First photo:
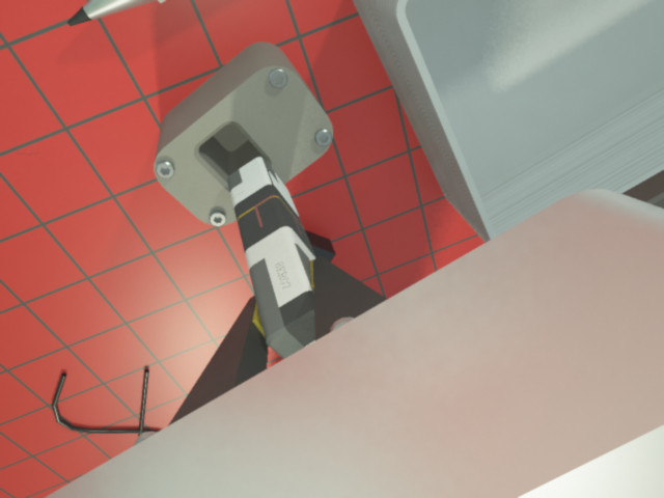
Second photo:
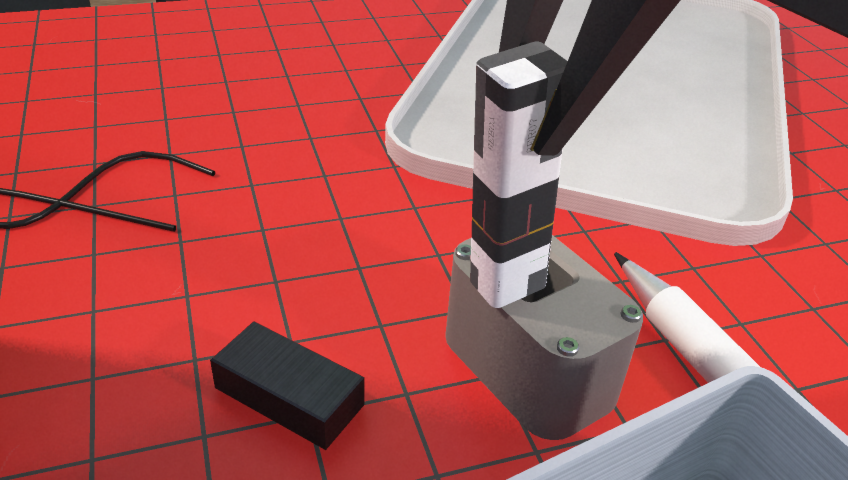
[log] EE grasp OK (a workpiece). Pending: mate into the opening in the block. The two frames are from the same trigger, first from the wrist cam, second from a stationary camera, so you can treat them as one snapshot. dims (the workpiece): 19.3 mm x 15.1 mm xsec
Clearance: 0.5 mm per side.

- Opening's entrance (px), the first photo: (233, 159)
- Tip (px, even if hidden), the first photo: (258, 185)
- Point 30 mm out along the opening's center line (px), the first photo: (240, 201)
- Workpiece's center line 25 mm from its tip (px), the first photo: (271, 225)
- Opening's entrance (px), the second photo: (536, 274)
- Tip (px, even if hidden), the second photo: (507, 283)
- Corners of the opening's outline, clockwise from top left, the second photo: (494, 270), (544, 249), (578, 277), (528, 301)
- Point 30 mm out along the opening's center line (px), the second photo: (551, 194)
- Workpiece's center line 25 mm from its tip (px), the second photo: (512, 220)
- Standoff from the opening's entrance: 2.0 mm
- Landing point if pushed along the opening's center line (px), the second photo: (506, 288)
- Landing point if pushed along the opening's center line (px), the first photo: (257, 182)
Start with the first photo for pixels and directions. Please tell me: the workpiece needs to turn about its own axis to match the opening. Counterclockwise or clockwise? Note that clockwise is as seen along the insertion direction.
Counterclockwise
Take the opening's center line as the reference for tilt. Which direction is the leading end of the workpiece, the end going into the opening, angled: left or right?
left
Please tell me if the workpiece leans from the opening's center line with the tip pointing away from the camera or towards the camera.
Towards
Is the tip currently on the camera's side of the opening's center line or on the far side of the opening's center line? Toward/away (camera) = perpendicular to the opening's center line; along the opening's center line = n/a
Far side
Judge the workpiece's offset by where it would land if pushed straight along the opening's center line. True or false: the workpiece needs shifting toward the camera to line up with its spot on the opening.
True
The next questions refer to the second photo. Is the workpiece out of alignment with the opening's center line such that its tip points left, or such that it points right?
Right
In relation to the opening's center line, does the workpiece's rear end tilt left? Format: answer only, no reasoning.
Yes
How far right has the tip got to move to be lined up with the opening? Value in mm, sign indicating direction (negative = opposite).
8.0
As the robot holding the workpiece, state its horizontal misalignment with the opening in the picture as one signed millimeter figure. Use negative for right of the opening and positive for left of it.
+8.0 mm
